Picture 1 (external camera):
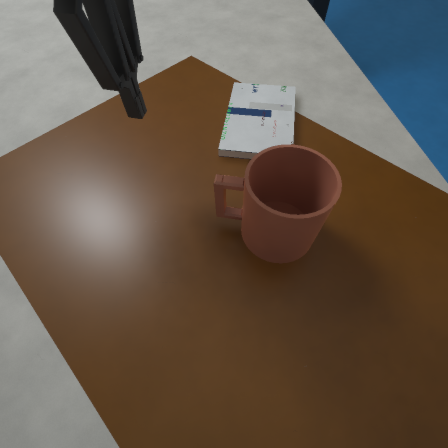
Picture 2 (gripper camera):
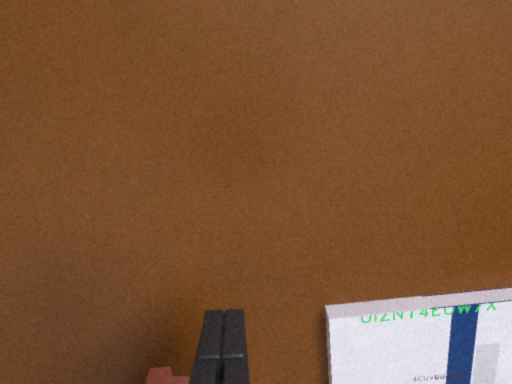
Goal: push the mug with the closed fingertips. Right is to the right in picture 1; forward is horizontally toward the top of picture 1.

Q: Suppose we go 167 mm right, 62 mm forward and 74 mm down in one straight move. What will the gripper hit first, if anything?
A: Nothing
